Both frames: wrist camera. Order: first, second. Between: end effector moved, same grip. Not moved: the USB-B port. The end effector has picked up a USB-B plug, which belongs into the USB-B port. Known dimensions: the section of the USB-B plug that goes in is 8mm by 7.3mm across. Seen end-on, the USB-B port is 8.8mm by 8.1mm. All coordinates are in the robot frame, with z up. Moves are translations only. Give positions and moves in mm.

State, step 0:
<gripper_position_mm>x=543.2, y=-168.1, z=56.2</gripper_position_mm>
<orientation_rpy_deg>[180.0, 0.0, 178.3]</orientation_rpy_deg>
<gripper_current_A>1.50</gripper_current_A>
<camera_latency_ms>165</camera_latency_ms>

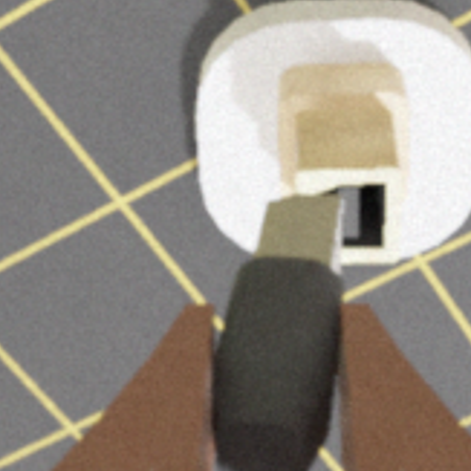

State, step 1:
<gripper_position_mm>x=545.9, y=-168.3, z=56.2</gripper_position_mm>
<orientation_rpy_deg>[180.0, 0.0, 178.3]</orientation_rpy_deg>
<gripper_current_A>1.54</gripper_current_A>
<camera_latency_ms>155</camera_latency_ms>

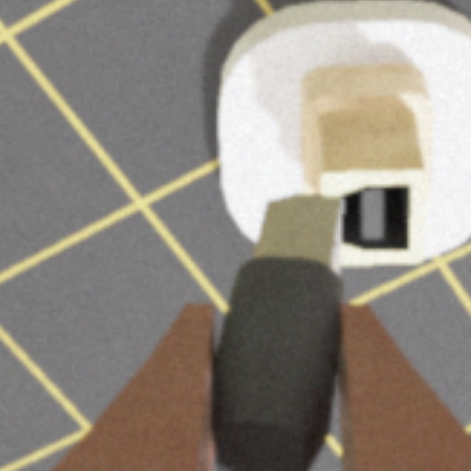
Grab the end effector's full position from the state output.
x=545.9, y=-168.3, z=56.2

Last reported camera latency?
155 ms

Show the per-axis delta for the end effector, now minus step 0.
x=2.7, y=-0.2, z=0.0
